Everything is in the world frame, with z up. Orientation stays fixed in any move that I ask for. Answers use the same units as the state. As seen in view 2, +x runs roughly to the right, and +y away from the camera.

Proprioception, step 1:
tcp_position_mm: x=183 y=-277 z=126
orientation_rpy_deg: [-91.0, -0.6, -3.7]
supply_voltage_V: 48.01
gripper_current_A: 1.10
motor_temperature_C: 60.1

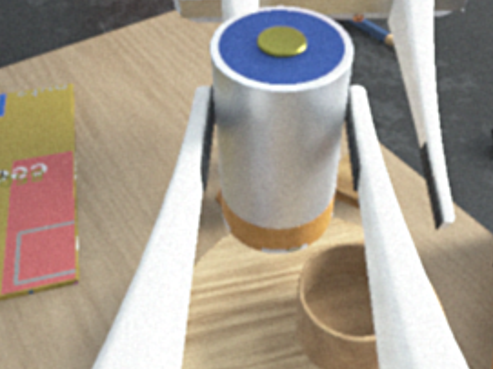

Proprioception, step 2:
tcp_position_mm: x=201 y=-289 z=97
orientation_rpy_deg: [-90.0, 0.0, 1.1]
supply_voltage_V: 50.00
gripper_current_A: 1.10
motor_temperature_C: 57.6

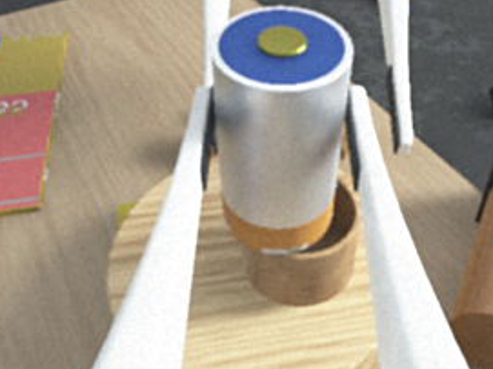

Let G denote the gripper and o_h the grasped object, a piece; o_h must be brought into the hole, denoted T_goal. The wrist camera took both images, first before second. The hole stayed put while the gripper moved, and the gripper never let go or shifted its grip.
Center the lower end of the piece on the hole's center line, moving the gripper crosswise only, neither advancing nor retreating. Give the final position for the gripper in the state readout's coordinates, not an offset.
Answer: x=208 y=-287 z=97
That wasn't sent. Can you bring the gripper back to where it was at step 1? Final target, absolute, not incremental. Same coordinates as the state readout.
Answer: x=183 y=-277 z=126
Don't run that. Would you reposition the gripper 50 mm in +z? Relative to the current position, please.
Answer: x=0 y=0 z=50
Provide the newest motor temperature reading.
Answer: 57.6 C
